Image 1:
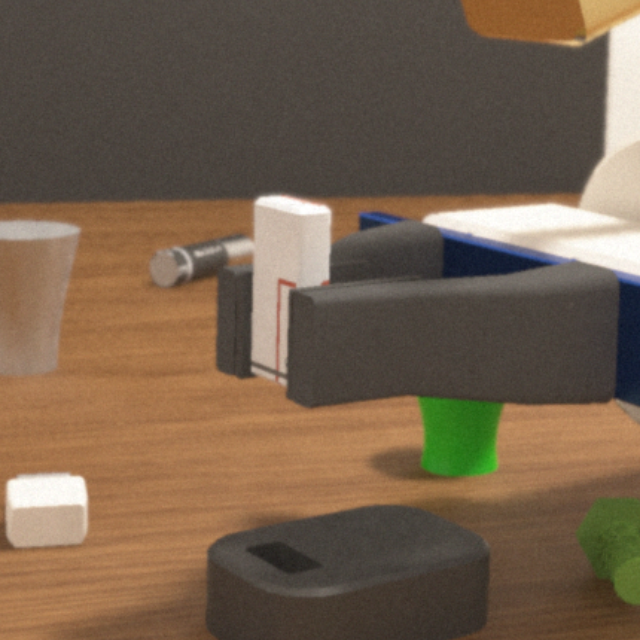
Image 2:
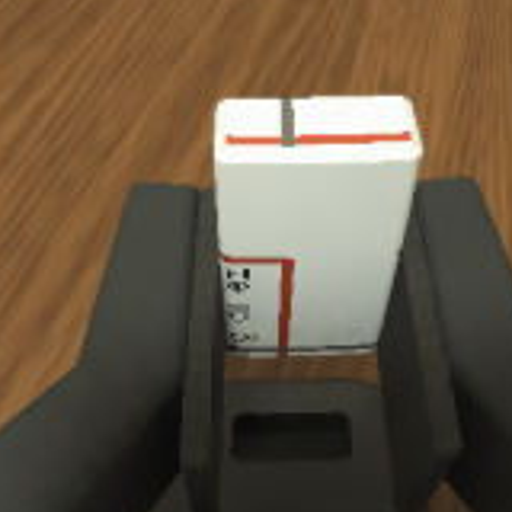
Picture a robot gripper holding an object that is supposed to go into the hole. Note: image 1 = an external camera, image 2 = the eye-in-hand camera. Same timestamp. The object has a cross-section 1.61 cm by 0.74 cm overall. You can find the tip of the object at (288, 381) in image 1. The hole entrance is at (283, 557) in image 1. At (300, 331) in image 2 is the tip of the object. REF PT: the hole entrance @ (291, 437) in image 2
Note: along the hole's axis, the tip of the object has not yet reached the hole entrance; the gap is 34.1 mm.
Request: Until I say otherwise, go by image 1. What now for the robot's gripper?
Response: It's lined up and straight, so guide it straight in.
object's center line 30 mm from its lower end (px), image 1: (291, 222)
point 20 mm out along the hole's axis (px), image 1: (286, 454)
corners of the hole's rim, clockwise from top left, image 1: (241, 548), (278, 540), (326, 566), (288, 574)
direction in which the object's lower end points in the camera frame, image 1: [-0.03, 0.99, 0.10]
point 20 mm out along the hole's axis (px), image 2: (297, 383)
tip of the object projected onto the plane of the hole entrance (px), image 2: (290, 437)
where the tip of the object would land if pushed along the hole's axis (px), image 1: (284, 557)
